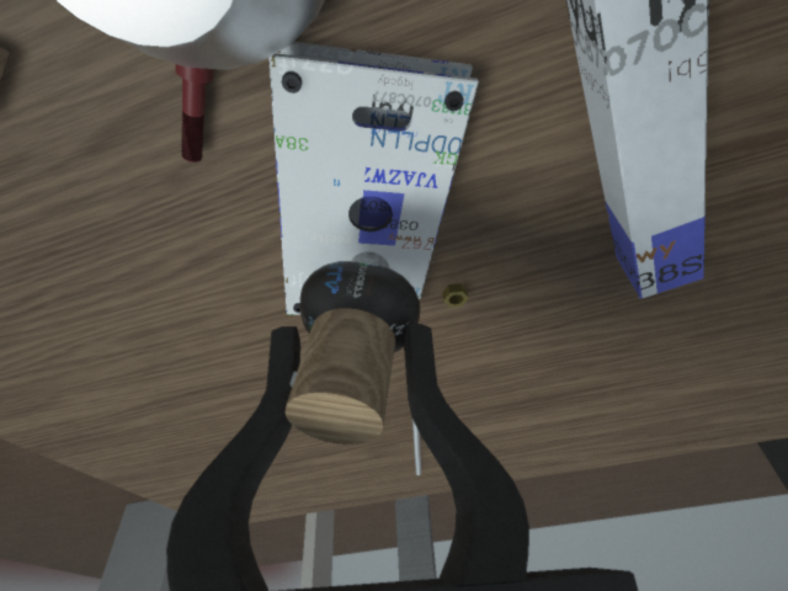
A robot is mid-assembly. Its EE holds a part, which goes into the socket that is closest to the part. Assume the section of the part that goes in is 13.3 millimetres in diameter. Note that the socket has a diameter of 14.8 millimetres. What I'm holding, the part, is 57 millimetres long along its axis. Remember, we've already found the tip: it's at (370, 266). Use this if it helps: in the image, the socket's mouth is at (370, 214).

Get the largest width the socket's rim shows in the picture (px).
44 px

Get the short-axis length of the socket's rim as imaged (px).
36 px

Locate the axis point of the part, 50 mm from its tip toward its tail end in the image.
(339, 396)

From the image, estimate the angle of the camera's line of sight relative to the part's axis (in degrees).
42°

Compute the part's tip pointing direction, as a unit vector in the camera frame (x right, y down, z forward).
[0.11, -0.70, 0.71]

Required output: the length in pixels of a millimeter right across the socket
3.0

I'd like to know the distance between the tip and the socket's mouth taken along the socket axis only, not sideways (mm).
13 mm

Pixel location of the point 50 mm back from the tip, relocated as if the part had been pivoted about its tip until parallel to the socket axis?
(373, 402)

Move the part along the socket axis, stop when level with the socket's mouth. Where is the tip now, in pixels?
(369, 240)

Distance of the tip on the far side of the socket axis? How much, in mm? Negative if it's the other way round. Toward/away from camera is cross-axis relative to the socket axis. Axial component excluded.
11

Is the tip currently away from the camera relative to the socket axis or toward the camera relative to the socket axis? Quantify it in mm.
away, 11 mm

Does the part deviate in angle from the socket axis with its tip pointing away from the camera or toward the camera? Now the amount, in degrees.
away, 3°

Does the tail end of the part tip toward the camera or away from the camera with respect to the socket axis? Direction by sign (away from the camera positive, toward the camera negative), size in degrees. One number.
-3

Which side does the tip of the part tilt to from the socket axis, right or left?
right

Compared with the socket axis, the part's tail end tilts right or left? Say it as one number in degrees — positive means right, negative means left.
-10

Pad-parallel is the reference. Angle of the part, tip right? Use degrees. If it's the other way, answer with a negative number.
11
